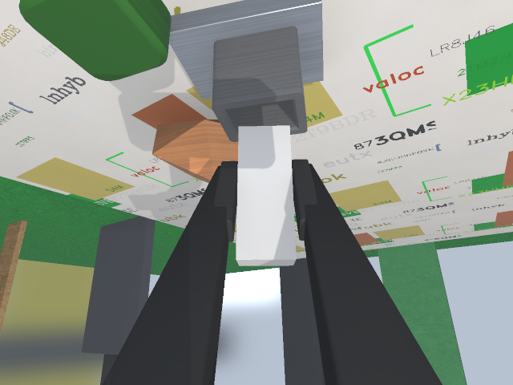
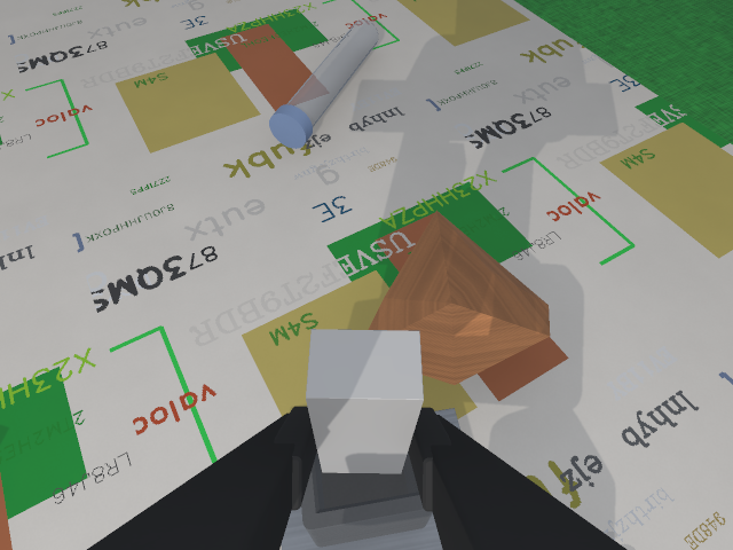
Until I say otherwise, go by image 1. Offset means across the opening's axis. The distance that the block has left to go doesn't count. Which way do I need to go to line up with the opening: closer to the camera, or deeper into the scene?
Closer to the camera.

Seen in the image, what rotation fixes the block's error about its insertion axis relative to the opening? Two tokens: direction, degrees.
anticlockwise 10

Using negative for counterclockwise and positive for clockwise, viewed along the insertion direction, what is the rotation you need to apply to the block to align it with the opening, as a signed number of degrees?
-10°
